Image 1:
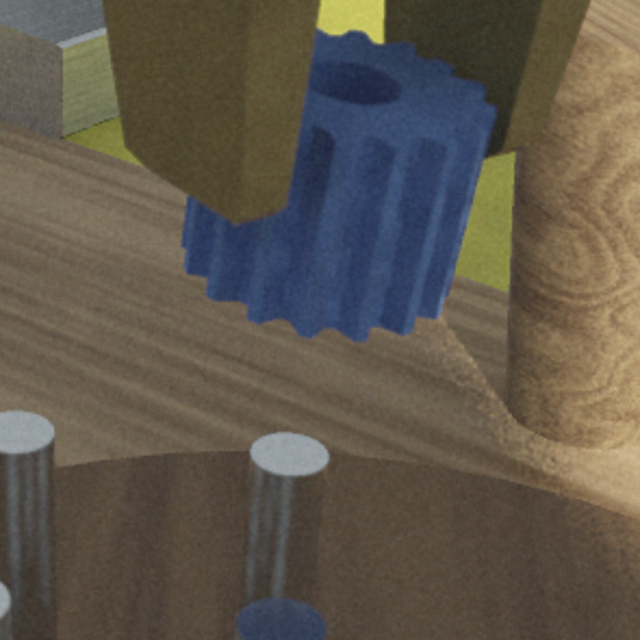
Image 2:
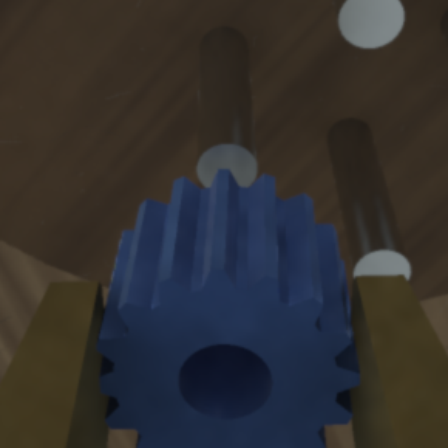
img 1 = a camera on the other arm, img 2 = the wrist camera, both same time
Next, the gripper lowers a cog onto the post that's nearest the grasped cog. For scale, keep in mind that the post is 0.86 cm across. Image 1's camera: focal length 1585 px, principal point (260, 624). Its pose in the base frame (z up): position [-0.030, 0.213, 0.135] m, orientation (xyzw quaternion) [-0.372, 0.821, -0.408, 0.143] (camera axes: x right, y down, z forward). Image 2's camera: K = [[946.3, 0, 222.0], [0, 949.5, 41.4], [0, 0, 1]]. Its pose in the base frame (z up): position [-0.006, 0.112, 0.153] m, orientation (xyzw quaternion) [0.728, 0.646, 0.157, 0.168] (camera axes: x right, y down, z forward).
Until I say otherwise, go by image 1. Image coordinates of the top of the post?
(289, 453)
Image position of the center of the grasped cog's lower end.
(315, 268)
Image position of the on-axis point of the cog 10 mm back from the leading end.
(333, 176)
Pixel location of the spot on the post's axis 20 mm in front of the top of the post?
(305, 287)
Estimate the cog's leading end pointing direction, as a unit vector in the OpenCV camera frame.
[-0.15, 0.75, 0.65]
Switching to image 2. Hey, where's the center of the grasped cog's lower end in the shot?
(230, 268)
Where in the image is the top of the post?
(227, 169)
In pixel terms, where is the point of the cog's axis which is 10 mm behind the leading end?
(227, 322)
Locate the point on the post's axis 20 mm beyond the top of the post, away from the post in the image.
(229, 262)
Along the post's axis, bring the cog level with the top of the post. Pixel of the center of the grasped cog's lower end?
(227, 162)
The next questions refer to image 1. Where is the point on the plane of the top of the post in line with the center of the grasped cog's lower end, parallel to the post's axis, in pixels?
(296, 459)
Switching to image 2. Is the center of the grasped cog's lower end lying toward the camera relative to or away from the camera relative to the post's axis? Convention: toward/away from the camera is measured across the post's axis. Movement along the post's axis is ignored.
toward
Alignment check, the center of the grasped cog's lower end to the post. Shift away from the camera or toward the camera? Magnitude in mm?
1.2 mm away
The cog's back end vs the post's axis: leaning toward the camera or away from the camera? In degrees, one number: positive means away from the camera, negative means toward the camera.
-5
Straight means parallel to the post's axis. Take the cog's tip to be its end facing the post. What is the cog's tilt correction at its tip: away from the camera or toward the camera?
The tip needs 5° toward the camera.
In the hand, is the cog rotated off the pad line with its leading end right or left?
right
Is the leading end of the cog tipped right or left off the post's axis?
right
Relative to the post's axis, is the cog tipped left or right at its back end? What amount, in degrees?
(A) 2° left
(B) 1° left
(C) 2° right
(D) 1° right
A
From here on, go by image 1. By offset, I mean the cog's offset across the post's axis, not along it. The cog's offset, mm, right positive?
0.8 mm
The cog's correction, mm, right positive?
-0.8 mm
